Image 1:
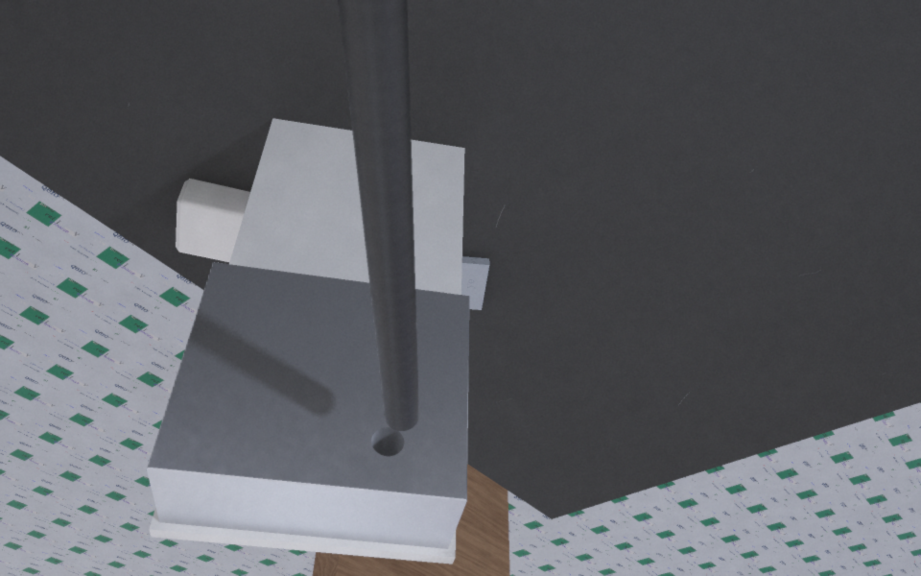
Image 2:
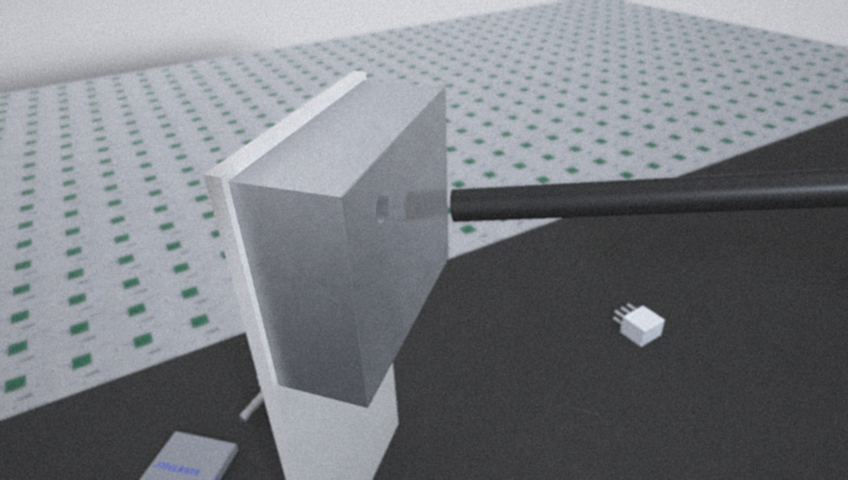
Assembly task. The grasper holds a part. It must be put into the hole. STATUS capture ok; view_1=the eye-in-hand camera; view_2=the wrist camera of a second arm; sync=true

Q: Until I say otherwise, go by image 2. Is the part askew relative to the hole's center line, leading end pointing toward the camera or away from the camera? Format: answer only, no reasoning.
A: toward
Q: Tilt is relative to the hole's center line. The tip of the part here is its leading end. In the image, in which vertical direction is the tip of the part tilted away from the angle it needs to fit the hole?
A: Down
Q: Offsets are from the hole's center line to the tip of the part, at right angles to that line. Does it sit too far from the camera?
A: No.
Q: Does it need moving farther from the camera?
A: Yes.
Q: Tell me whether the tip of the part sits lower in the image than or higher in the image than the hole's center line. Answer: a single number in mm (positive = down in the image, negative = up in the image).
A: -2.7
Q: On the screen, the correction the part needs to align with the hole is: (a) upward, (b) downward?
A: (b) downward
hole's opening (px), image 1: [387, 441]
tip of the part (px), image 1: [402, 415]
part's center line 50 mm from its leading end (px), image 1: [392, 285]
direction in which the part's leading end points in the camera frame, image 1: [-0.03, 0.57, 0.82]
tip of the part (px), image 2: [453, 205]
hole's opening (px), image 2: [382, 207]
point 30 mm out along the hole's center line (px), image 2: [502, 224]
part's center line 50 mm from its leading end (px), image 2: [686, 194]
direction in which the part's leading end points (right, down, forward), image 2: [-0.97, 0.03, 0.24]
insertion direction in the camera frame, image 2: [-0.95, -0.15, 0.29]
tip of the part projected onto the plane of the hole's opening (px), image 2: [378, 195]
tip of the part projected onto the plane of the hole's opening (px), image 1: [392, 457]
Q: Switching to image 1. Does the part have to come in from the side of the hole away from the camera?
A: No
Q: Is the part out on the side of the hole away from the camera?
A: No
